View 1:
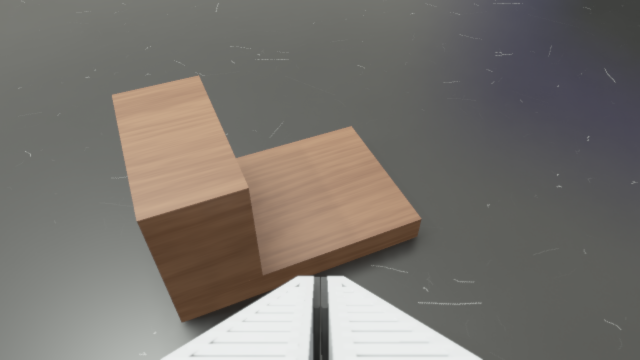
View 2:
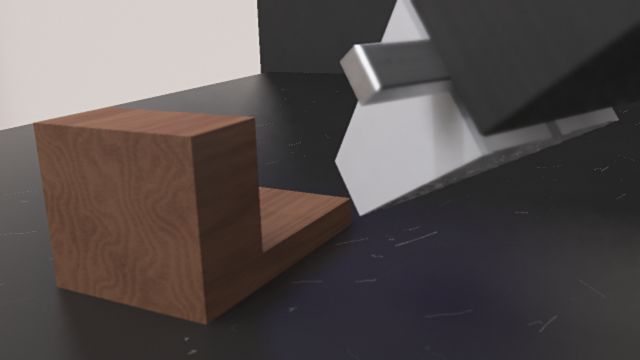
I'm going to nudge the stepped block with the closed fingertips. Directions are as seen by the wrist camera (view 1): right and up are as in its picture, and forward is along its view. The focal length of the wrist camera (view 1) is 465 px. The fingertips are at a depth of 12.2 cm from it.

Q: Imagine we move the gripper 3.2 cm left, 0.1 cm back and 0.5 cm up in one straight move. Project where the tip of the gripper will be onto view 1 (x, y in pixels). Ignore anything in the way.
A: (195, 291)

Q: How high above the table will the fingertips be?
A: 3.9 cm

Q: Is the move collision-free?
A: Yes.
